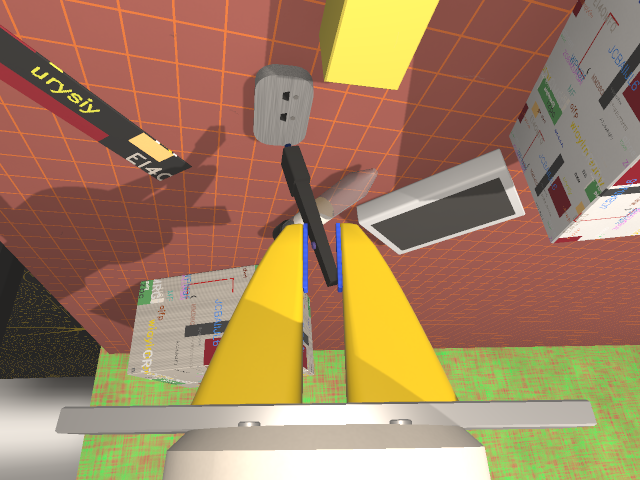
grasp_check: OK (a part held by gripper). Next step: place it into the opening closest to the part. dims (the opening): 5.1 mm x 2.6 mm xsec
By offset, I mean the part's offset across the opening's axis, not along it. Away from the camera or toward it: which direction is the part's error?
Toward the camera.
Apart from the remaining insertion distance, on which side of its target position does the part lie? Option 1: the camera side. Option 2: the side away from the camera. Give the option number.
1
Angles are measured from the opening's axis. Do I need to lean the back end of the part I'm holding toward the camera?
Yes.
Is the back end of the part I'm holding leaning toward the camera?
No.
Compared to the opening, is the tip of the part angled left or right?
Left.
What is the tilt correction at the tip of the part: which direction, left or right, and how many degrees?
Right, 13.5°
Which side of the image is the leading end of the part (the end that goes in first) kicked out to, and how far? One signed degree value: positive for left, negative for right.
13.5°
